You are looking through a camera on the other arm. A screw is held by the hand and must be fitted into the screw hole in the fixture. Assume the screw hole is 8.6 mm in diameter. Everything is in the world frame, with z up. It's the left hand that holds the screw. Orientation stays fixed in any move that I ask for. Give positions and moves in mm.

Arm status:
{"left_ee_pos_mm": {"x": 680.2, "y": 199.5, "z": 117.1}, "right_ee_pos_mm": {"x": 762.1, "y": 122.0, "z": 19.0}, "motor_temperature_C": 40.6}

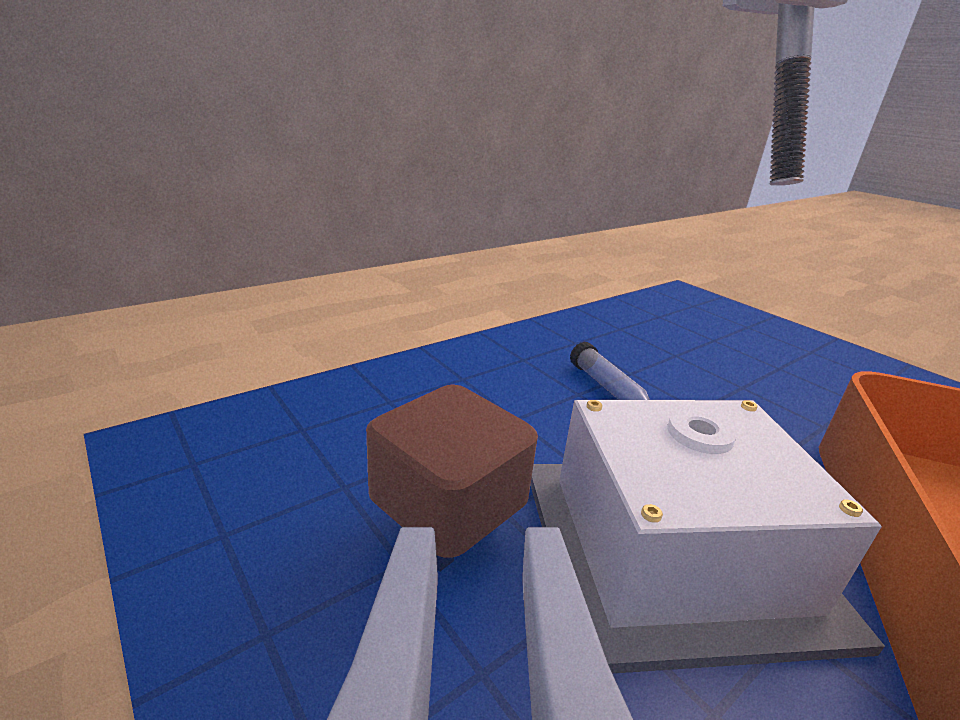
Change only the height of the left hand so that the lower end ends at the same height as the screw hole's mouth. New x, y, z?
{"x": 680.2, "y": 199.5, "z": 41.0}

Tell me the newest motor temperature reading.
40.6 C

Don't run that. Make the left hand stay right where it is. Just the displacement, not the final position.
{"x": 0.0, "y": 0.0, "z": 0.0}
